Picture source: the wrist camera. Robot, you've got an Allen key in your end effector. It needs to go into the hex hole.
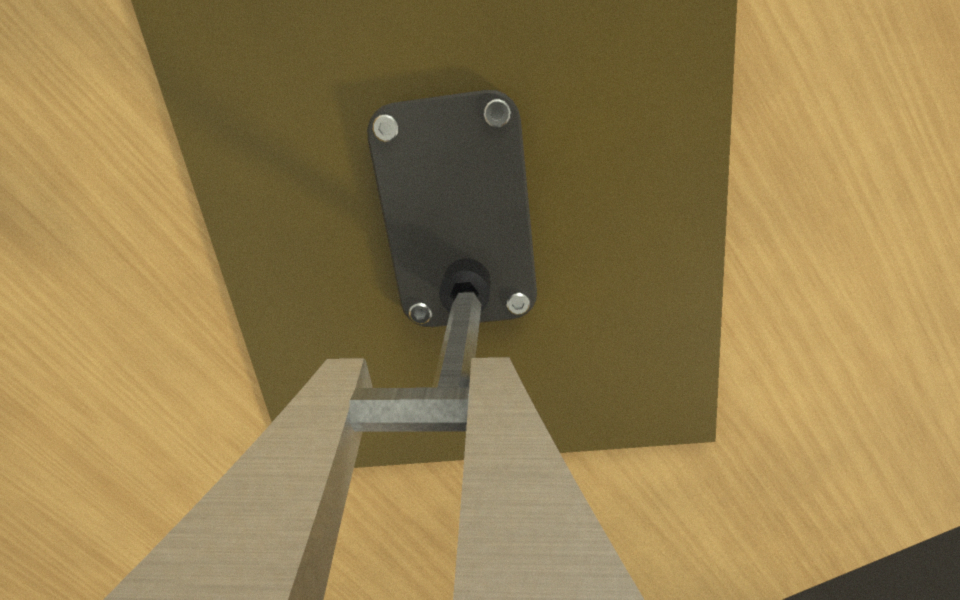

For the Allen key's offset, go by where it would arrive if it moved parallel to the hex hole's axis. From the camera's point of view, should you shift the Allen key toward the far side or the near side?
The near side
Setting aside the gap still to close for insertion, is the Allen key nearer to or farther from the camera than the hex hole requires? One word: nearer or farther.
farther
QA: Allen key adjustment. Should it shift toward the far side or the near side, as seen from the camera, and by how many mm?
Near side, 0.8 mm
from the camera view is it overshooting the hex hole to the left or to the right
to the right
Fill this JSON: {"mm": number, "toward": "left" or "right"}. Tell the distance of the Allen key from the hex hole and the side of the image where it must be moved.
{"mm": 1.1, "toward": "left"}
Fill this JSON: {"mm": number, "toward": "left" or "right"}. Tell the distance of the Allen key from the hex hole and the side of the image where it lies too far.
{"mm": 1.1, "toward": "right"}
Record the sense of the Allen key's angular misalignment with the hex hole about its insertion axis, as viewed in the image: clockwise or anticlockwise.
clockwise
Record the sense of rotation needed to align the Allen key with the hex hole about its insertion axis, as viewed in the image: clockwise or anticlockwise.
anticlockwise
